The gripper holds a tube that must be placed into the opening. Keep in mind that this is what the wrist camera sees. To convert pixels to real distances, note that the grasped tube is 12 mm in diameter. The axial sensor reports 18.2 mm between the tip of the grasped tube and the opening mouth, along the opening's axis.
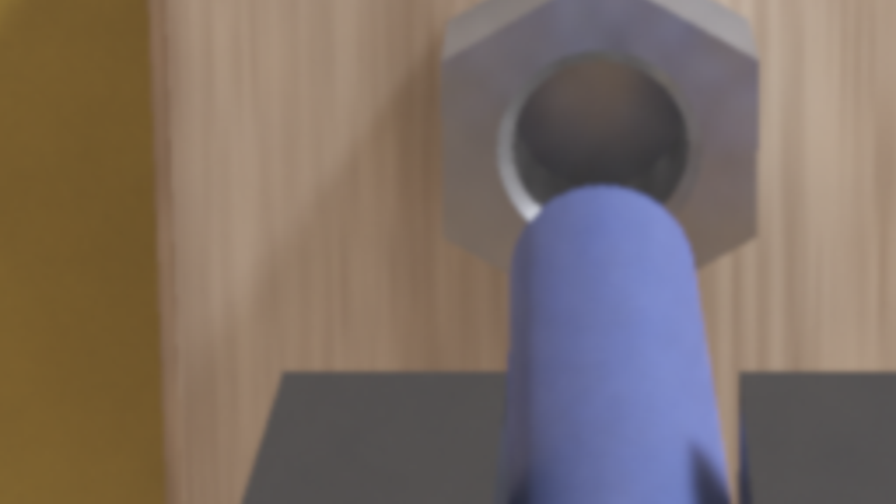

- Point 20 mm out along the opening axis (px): (604, 228)

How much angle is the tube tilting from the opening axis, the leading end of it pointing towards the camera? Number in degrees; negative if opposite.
1

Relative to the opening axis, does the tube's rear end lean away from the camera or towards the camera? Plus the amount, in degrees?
Away, 1 degree
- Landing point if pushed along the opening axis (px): (598, 200)
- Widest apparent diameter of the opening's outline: 178 px
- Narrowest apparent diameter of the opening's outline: 171 px

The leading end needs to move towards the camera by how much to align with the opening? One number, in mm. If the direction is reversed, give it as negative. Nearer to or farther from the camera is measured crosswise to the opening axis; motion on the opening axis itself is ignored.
3.6

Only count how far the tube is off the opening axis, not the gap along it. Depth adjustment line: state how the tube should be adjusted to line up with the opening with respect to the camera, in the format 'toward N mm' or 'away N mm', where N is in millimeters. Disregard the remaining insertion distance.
toward 3.6 mm
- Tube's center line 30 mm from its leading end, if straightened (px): (608, 428)
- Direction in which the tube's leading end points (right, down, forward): [-0.03, -0.25, 0.97]
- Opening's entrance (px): (600, 150)
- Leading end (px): (601, 274)
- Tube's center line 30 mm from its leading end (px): (613, 435)
